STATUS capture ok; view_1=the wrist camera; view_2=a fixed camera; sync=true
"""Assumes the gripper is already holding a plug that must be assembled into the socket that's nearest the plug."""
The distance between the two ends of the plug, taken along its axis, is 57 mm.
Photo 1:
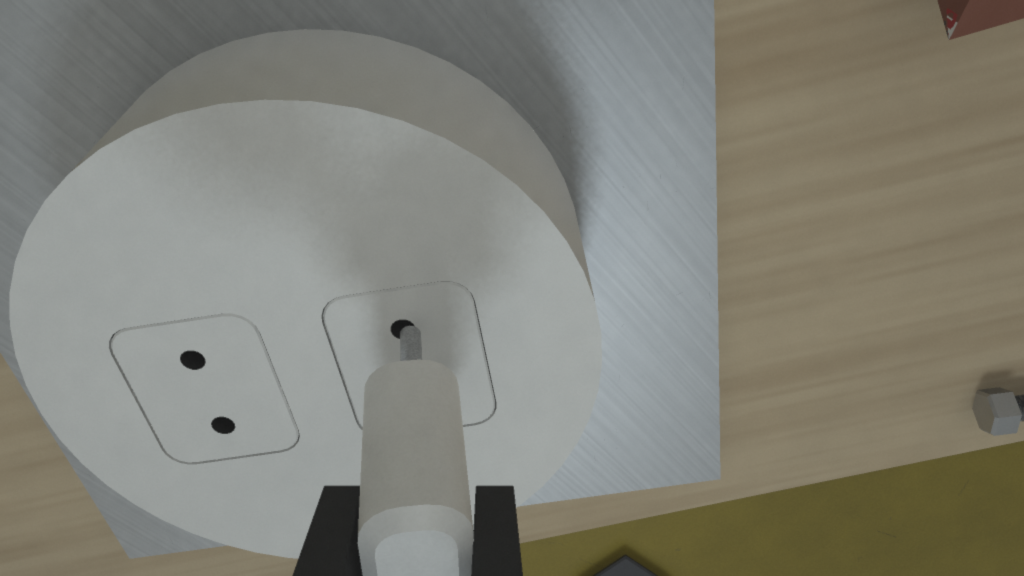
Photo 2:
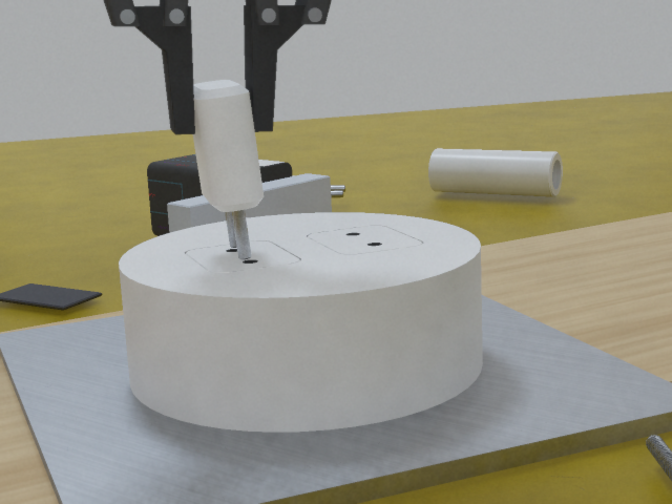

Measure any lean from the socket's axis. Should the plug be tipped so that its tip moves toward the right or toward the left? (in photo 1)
Its tip should move toward the right.

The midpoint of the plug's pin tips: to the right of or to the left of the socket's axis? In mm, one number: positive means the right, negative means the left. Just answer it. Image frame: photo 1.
+0.2

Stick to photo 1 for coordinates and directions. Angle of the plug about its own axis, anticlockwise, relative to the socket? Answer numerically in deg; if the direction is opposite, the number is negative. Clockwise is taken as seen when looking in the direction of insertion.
-8

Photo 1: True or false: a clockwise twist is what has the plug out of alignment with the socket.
True
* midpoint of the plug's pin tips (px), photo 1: (413, 368)
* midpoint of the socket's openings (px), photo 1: (412, 364)
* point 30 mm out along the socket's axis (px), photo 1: (403, 466)
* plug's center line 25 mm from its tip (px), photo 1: (416, 451)
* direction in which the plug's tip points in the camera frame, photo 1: [-0.12, -0.55, 0.83]
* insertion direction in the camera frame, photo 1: [-0.04, -0.55, 0.83]
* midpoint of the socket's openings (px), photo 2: (241, 255)
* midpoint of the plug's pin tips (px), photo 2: (240, 252)
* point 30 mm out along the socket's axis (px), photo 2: (235, 168)
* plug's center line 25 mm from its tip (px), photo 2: (230, 180)
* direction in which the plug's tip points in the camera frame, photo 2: [0.12, 0.96, 0.24]
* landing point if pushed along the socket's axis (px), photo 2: (240, 255)
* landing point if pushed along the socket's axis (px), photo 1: (413, 364)
